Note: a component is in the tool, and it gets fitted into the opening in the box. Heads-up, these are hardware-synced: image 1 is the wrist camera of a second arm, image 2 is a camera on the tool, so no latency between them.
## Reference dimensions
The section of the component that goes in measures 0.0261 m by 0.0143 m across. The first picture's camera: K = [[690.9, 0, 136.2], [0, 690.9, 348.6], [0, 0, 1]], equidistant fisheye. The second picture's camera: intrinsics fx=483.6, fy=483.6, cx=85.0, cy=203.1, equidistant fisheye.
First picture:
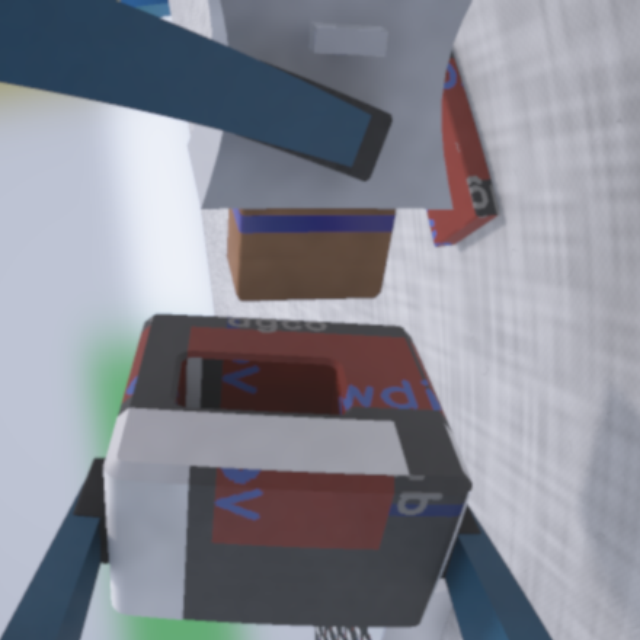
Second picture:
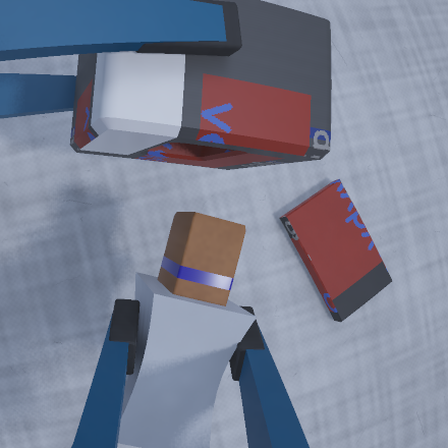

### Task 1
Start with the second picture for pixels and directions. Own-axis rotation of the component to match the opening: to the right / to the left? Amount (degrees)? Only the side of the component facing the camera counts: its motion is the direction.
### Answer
8 degrees right

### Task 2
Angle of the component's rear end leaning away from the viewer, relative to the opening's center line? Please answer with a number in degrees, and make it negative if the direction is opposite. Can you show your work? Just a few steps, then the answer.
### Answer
If it were straight, the component would be seen about 91° from end-on
It's seen about 87° from end-on
Its rear end leans 91 - 87 = 4° toward the viewer, so its tip points away from the viewer
Answer: -4

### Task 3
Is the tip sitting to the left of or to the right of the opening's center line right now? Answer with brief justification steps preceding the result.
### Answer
Tip at (208, 218), opening at (189, 152)
Gap along the axis ≈ 16.1 mm
Pushed straight in, it lands at (213, 159)
Its miss has a component of 24.0 px to the right
Scale that way ≈ 3.78 px/mm
Offset = 24.0 / 3.78 = 6.3 mm
Answer: right

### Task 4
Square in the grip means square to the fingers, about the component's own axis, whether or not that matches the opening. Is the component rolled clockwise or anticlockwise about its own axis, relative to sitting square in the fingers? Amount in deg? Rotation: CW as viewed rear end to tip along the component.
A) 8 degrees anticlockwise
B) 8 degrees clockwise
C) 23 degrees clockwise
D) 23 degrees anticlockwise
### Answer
B

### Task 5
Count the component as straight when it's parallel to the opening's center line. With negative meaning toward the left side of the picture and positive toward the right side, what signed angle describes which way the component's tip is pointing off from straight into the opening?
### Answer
+9°

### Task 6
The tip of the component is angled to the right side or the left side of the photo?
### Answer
It is angled to the right side.

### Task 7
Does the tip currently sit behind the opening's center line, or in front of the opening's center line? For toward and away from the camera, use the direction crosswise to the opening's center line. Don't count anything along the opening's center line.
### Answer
behind
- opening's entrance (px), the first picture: (260, 380)
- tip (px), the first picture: (301, 278)
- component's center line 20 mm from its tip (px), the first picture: (312, 177)
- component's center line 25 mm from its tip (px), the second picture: (184, 306)
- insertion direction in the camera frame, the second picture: [0.09, -1.00, 0.00]
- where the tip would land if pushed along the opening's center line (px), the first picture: (294, 356)

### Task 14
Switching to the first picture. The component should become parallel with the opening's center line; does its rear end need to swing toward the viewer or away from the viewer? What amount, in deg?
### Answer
9 degrees away

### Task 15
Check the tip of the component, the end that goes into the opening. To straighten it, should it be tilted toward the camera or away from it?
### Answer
Toward the camera
